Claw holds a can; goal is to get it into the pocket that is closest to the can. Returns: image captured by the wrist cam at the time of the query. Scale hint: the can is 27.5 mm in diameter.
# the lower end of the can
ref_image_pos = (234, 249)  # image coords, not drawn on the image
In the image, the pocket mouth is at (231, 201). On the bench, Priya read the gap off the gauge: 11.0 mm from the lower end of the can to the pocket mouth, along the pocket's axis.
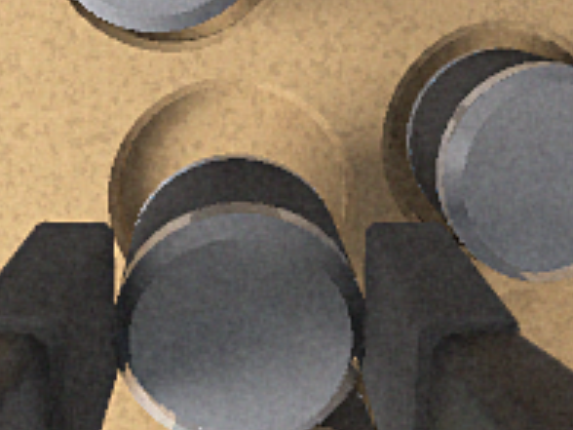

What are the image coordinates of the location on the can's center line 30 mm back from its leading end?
(240, 337)
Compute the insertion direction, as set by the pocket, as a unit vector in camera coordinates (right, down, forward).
[0.00, -0.17, 0.99]
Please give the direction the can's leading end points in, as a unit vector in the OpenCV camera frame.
[-0.02, -0.21, 0.98]
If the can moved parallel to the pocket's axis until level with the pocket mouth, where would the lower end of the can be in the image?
(235, 229)
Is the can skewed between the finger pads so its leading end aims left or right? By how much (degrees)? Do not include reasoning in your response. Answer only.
Left, 1°
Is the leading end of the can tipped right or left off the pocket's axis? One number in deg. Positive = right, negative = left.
-1
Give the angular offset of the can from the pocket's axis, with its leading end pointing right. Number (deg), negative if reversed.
-1
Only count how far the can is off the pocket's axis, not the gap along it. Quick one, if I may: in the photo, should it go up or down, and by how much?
Up, 4.1 mm
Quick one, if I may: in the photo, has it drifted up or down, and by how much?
Down, 4.1 mm
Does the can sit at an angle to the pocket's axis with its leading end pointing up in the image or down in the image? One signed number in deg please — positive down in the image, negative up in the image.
-2
